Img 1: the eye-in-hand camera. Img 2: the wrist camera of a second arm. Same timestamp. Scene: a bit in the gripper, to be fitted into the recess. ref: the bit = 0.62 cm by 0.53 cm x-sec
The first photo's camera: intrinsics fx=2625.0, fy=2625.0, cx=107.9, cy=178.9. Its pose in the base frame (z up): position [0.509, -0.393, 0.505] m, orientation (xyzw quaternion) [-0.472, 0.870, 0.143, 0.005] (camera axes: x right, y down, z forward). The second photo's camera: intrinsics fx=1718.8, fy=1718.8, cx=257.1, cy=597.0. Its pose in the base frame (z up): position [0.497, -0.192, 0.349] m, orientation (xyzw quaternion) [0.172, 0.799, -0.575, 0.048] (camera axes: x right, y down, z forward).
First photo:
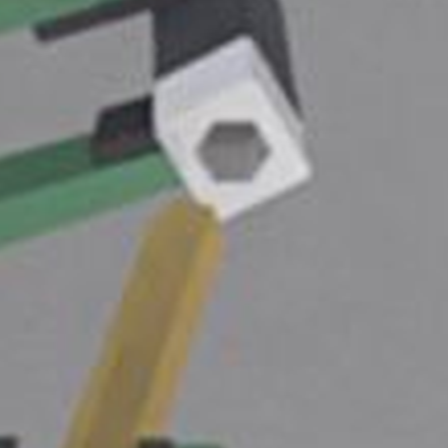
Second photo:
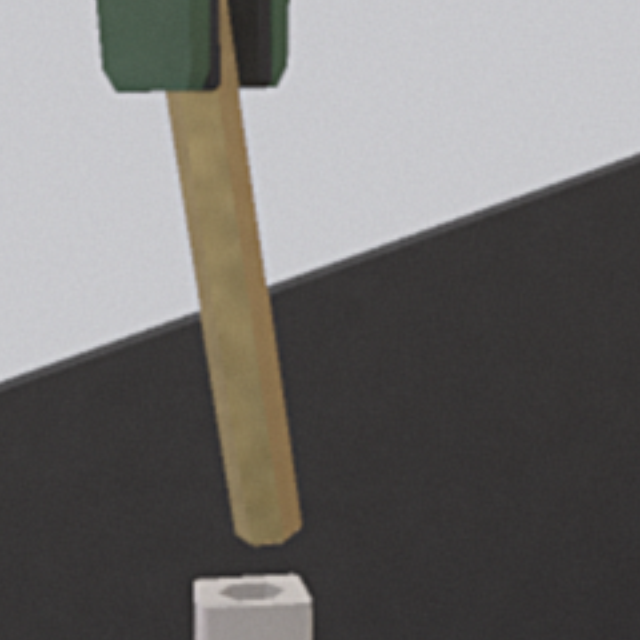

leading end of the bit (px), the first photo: (189, 228)
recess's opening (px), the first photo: (233, 151)
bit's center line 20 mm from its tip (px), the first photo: (150, 337)
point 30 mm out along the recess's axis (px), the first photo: (252, 332)
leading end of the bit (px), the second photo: (269, 533)
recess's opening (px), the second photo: (251, 591)
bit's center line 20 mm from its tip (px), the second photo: (237, 327)
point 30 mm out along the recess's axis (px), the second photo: (244, 278)
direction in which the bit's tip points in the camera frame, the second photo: [0.14, 0.89, 0.42]
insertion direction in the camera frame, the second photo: [0.02, 0.96, 0.29]
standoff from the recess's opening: 7.0 mm
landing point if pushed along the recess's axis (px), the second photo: (270, 605)
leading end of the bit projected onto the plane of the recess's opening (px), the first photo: (186, 189)
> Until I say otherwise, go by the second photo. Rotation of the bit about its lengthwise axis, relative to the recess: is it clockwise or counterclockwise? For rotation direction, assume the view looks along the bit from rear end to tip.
clockwise
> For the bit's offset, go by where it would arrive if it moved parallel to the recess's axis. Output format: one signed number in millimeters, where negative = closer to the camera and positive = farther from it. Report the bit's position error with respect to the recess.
-4.8
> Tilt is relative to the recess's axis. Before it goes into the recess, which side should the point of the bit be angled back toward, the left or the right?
It should be angled back toward the left.
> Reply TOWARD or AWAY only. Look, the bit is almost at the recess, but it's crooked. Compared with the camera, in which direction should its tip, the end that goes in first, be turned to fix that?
TOWARD
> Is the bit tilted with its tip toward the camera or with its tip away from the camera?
It's tilted 8° with its tip away from the camera.
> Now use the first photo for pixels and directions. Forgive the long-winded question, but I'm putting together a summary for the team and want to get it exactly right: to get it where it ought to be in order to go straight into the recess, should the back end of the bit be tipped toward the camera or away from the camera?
Away
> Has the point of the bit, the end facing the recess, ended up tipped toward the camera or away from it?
Away from it
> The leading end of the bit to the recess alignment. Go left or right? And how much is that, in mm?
4.1 mm right
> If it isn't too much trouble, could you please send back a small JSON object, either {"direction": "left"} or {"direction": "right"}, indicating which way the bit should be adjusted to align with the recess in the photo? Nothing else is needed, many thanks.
{"direction": "right"}
